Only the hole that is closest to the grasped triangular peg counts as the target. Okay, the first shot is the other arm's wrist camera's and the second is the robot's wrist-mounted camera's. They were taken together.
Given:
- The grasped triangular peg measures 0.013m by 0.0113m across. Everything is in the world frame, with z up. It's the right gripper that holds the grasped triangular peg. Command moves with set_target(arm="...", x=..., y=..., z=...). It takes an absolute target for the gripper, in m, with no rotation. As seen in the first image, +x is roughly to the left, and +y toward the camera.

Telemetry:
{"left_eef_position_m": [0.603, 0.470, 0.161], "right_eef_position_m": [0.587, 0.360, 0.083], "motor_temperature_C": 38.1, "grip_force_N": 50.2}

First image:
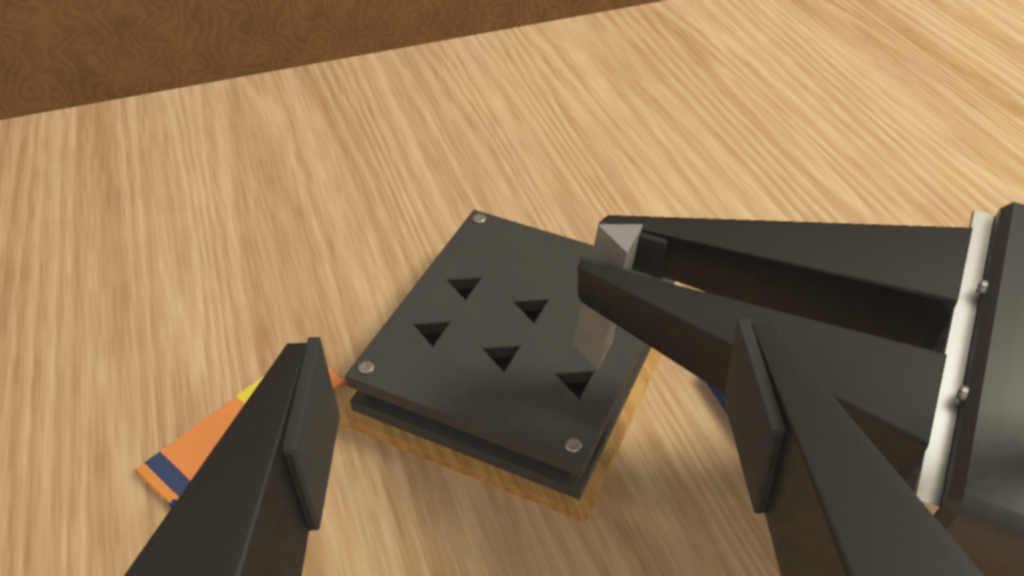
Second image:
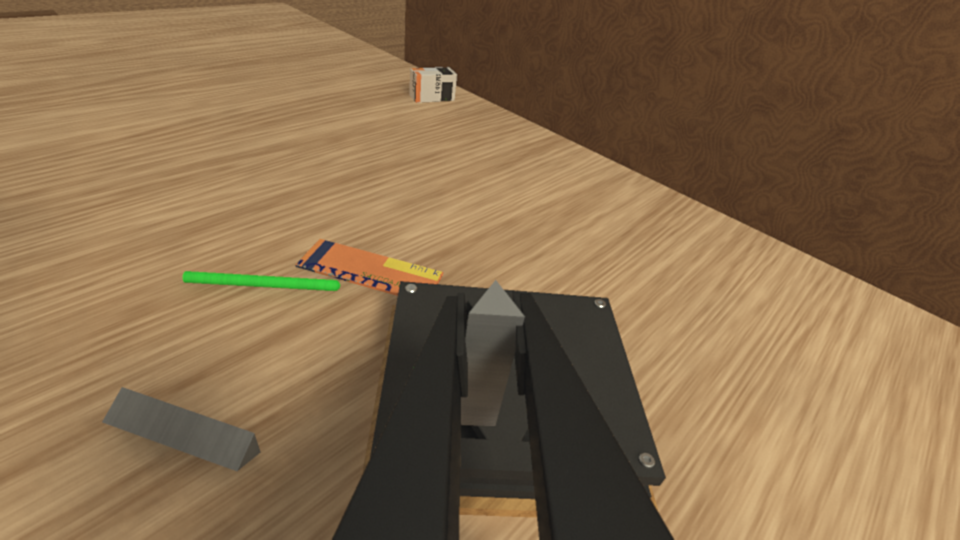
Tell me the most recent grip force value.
50.2 N
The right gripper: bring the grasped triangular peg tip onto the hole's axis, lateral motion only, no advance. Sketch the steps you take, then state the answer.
Now at [0.587, 0.360, 0.083]
Move by [0.005, -0.001, 0.000]
x: 0.587 + 0.005 = 0.592
y: 0.360 - 0.001 = 0.359
z: 0.083 + 0.000 = 0.083
Answer: set_target(arm="right", x=0.592, y=0.359, z=0.083)
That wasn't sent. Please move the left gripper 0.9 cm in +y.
set_target(arm="left", x=0.603, y=0.479, z=0.161)
